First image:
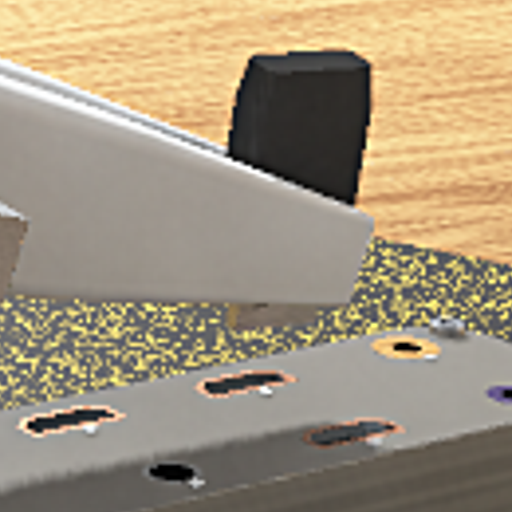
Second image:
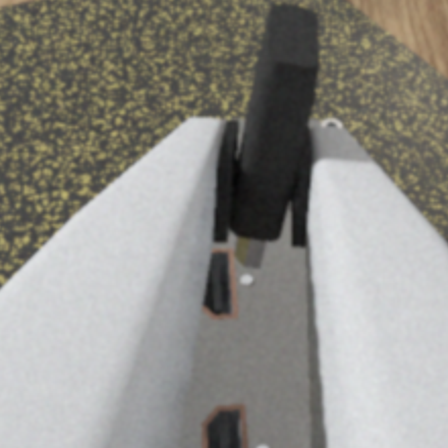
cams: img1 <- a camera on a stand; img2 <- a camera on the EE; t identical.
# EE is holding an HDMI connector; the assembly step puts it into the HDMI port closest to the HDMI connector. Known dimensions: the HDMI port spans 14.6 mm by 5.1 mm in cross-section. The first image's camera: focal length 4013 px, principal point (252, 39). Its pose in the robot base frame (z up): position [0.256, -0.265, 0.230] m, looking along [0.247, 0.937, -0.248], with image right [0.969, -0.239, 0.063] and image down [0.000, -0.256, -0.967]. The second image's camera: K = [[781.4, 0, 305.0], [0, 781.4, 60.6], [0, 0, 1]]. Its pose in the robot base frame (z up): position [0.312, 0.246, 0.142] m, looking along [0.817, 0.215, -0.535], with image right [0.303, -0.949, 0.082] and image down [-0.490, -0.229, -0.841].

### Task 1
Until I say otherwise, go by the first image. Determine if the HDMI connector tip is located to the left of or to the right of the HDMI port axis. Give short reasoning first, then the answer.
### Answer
Leading end at (267, 322), HDMI port at (242, 382)
Gap along the axis ≈ 11.2 mm
Pushed straight in, it lands at (262, 393)
Its miss has a component of 20.6 px to the right
Scale that way ≈ 6.74 px/mm
Offset = 20.6 / 6.74 = 3.1 mm
Answer: right

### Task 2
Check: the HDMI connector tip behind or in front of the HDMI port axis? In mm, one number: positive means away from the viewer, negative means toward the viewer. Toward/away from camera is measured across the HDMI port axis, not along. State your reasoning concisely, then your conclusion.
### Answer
The first image: leading end at (267, 322), HDMI port at (242, 382)
The second image: leading end at (248, 238), HDMI port at (216, 282)
Let g be the gap along the axis, d the offset away from the first image's camera, and s the offset to the right in the first image
s ≈ 3.1 mm
In the first image it looks 9.1 mm out along the axis: 0.94 g + 0.33 d = 9.1
In the second image it looks 5.3 mm across the axis (right is positive): -0.8 d + 0.6 s = 5.3
Solving: g = 11.2 mm, d = -4.3 mm
Answer: -4.3

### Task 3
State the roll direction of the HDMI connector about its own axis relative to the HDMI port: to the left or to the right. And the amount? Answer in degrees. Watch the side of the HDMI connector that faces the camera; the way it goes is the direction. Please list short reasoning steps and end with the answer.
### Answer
Across its leading end, its midline runs from (226, 326) to (307, 318)
Matched to the HDMI port, that would run from (230, 328) to (303, 315)
So it's rolled about 8° to the left
Answer: left, 8 deg

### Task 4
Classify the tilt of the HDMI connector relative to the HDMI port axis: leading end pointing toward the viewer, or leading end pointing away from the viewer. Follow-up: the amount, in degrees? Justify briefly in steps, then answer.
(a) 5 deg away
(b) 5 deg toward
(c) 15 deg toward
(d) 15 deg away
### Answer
If it were straight, the HDMI connector would be seen about 72° from end-on
It's seen about 67° from end-on
Its tail end leans 72 - 67 = 5° toward the viewer, so its leading end points away from the viewer
Answer: a

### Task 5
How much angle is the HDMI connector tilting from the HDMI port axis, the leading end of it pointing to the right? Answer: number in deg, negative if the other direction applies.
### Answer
-5
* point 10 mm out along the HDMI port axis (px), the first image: (246, 318)
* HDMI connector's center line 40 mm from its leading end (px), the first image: (309, 69)
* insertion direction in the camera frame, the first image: [-0.06, 0.97, 0.25]
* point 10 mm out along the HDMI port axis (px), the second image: (217, 242)
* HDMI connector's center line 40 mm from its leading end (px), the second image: (292, 40)
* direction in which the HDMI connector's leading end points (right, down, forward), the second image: [-0.20, 0.84, 0.50]
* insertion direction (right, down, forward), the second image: [-0.08, 0.84, 0.53]
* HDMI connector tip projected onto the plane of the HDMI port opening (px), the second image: (246, 283)
